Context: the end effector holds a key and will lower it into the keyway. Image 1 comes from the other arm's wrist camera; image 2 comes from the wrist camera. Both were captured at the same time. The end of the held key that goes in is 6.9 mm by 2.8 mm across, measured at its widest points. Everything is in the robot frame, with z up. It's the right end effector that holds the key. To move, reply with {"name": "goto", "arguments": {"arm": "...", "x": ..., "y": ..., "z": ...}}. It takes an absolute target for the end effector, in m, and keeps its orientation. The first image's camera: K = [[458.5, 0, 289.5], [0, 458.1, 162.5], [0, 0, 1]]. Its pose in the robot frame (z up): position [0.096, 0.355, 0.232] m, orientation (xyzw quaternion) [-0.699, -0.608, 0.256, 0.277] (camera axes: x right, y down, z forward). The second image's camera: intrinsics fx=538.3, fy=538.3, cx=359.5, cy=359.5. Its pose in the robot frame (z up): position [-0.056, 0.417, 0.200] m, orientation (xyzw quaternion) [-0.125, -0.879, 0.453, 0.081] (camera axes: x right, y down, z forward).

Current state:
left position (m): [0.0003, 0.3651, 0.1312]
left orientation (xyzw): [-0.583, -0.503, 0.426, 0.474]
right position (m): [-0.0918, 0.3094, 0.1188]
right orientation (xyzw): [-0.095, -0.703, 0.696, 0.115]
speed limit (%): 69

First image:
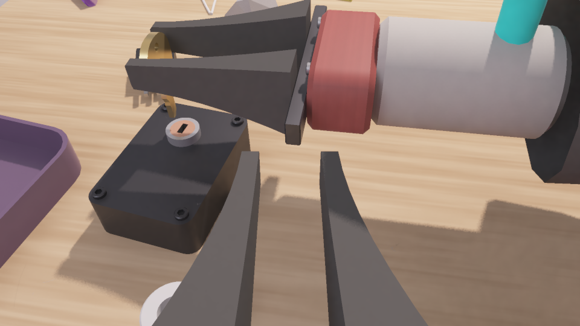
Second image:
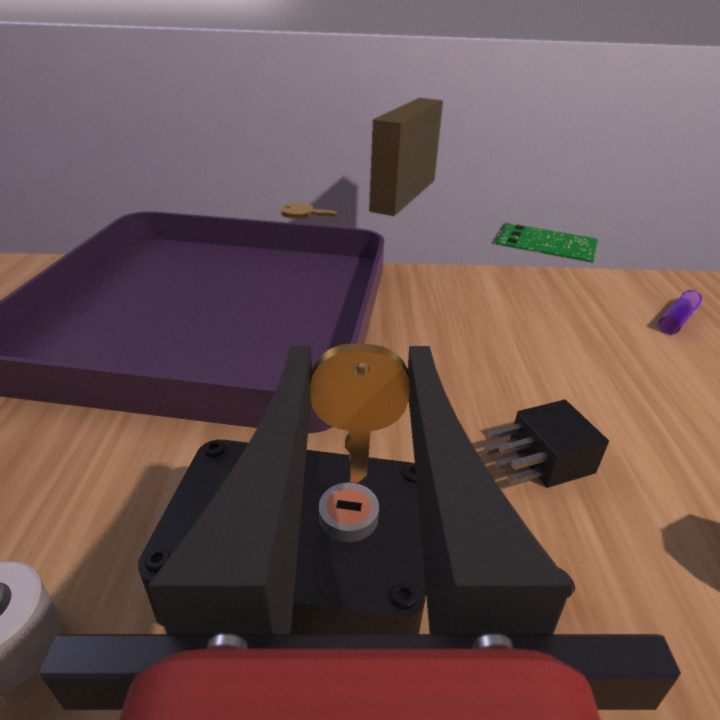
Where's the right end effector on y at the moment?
0.3094 m
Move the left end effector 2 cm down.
{"name": "goto", "arguments": {"arm": "left", "x": 0.0003, "y": 0.3651, "z": 0.1112}}
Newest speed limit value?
69%
